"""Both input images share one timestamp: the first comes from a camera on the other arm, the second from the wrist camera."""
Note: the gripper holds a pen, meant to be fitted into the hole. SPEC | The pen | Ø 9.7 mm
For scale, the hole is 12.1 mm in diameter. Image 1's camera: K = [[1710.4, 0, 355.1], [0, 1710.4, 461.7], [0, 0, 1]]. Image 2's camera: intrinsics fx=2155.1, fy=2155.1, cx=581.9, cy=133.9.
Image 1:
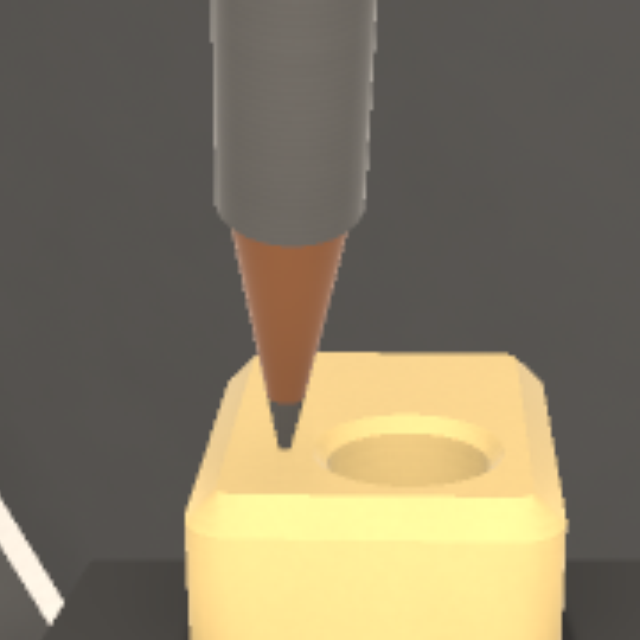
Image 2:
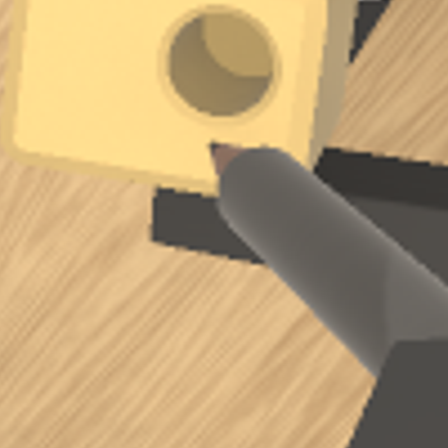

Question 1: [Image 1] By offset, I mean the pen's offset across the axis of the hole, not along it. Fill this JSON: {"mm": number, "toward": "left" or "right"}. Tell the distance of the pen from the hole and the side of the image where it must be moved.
{"mm": 9.2, "toward": "right"}
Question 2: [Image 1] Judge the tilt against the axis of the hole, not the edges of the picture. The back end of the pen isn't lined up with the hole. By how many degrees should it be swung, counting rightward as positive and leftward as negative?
-3°
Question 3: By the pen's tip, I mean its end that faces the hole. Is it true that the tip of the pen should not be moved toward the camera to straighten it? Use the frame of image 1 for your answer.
No
